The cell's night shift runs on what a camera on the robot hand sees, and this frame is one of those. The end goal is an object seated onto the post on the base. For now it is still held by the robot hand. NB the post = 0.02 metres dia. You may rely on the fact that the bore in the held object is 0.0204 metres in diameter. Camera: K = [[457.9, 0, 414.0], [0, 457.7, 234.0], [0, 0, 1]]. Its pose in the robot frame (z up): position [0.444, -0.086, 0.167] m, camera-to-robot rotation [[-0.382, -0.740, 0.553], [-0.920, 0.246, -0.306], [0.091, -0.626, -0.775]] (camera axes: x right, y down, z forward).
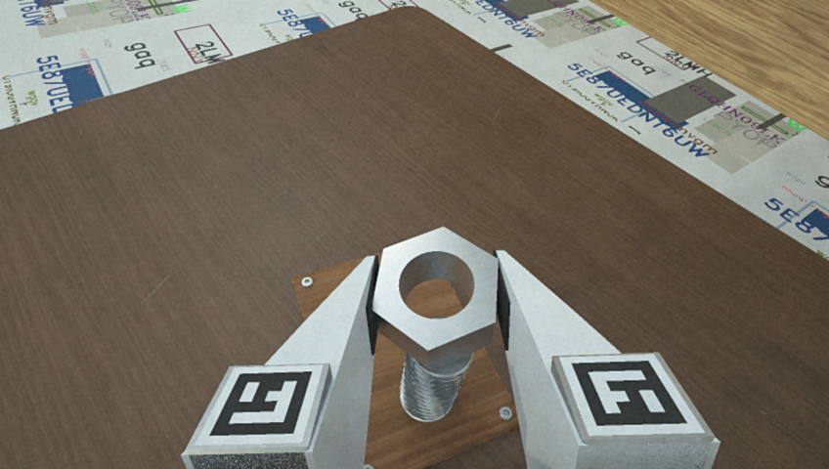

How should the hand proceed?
Swing the object's top 7° right and 8° away from the camera, pivoting on its bottom. Shift the object 4.1 mm right and 9.0 mm towards the camera. Then push it straight on.
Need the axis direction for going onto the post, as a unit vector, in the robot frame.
[0.00, 0.00, -1.00]
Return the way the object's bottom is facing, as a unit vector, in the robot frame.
[0.04, -0.18, -0.98]
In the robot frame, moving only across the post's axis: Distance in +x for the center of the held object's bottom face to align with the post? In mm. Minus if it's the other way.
-9.5
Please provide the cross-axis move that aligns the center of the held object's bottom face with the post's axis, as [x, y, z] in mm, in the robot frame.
[-9.5, 2.4, 0.0]
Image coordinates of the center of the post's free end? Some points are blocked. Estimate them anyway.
(441, 344)
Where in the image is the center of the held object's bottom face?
(437, 309)
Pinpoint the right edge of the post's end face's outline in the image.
(472, 354)
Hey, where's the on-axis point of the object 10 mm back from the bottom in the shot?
(436, 294)
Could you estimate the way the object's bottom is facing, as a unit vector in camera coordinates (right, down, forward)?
[0.06, 0.55, 0.84]
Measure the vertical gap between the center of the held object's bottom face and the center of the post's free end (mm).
3.3
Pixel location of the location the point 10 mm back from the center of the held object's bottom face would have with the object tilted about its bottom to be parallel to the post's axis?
(442, 291)
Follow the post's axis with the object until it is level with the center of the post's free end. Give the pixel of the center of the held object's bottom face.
(436, 314)
